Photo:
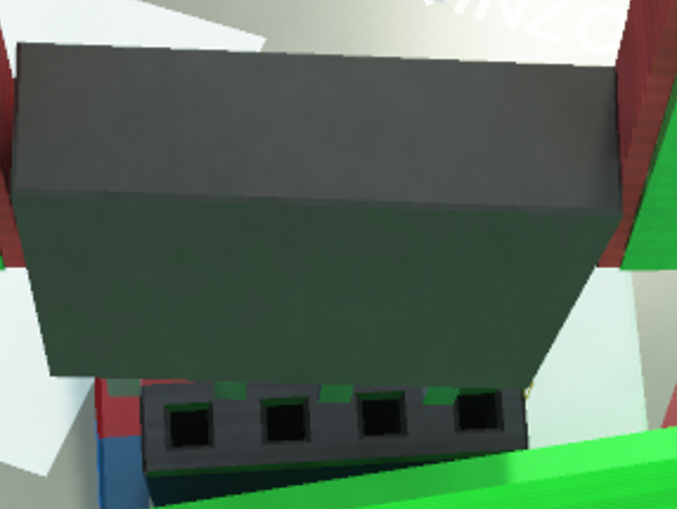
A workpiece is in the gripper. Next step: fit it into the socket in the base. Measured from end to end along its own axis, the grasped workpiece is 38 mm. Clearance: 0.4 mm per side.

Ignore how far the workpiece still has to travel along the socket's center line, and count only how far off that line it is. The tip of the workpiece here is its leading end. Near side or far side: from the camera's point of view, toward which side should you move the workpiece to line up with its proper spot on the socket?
Far side
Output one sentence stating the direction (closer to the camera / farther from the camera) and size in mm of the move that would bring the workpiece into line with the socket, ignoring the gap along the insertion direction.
Move it 1 mm farther from the camera.
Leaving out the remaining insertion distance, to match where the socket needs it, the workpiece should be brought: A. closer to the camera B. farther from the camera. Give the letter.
B
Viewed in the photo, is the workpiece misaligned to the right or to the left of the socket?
Left
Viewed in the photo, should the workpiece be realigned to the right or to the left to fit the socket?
Right
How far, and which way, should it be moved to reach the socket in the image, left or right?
4 mm right
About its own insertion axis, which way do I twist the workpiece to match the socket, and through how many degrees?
Counterclockwise, through 3 degrees.
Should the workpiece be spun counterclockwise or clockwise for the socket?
Counterclockwise
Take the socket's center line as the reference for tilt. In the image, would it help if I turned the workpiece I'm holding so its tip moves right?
Yes
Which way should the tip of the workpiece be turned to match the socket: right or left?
Right
